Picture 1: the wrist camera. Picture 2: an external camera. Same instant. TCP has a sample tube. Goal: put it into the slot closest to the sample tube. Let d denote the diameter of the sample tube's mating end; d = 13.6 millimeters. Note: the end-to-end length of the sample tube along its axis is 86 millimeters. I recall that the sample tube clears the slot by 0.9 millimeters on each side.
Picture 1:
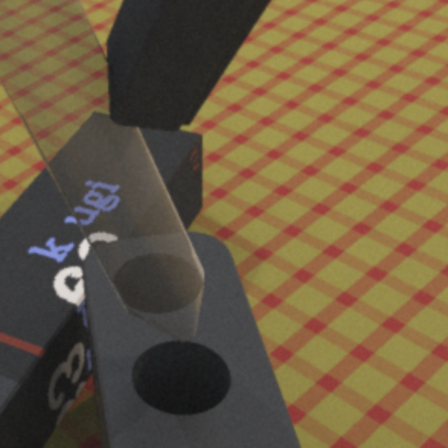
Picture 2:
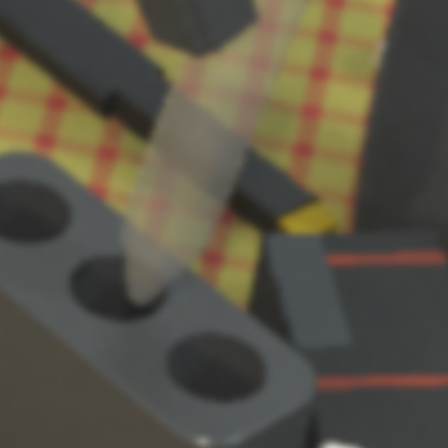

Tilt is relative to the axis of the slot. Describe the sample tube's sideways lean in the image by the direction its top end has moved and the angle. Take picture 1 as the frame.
Left, 17.1°
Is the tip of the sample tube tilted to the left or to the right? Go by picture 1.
The tip is tilted to the right.
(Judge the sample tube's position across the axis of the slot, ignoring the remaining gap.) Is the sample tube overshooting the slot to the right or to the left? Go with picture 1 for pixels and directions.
right
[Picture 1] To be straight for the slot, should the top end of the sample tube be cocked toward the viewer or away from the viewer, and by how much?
Away from the viewer, 4.3°
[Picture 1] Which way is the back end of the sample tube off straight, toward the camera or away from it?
Toward the camera, by 4.3°.
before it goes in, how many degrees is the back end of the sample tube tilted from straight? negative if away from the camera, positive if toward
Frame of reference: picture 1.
+4.3°
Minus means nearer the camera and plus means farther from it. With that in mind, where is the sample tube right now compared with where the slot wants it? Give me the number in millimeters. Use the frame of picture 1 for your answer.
+6 mm
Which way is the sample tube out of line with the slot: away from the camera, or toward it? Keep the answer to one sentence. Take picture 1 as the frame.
It is out of line away from the camera.
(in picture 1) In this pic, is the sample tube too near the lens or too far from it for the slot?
Too far
